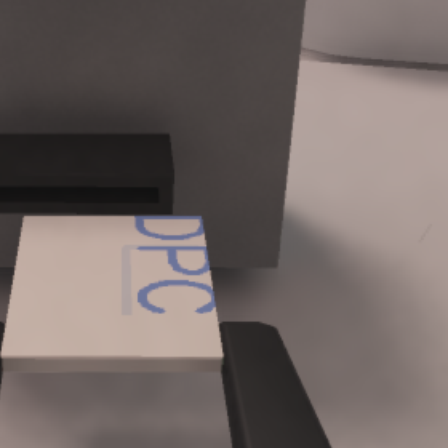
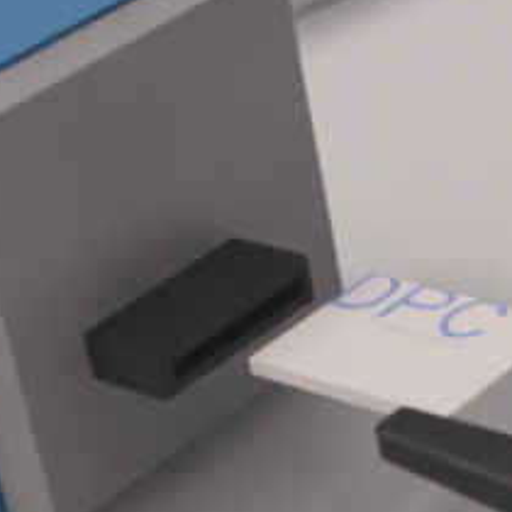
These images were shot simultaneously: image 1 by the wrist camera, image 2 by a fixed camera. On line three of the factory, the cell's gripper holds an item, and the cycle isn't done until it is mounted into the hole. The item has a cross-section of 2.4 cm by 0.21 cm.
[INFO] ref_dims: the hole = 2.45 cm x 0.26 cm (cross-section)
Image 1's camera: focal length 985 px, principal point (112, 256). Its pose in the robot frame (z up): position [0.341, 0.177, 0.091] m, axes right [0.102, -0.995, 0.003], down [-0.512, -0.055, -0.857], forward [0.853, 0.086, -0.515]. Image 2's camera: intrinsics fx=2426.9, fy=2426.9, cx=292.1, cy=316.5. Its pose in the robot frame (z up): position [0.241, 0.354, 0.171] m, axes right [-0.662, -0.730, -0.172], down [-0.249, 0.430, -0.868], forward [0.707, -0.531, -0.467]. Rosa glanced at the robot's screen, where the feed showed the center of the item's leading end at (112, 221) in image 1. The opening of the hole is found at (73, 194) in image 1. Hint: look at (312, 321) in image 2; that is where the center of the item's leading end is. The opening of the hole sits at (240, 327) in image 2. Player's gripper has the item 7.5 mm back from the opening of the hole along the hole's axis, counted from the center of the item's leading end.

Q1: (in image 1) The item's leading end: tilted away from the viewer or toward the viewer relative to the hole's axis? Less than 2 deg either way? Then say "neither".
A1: neither
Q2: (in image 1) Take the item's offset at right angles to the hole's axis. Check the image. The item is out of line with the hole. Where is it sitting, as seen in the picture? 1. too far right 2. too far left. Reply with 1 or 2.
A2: 1
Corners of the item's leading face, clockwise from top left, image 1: (24, 215), (201, 215), (200, 228), (24, 228)
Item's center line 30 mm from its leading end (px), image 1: (111, 354)
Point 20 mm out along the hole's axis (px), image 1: (67, 268)
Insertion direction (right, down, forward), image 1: [0.00, -0.52, 0.86]
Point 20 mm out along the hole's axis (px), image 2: (357, 361)
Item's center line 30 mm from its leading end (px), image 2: (497, 372)
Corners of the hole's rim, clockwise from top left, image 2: (172, 363), (301, 276), (304, 293), (176, 381)
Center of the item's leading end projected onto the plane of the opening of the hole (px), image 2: (269, 309)
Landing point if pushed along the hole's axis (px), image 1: (112, 196)
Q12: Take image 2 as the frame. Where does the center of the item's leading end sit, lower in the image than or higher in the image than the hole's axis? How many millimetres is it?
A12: Higher, 3 mm
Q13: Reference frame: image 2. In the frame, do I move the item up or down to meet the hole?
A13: down
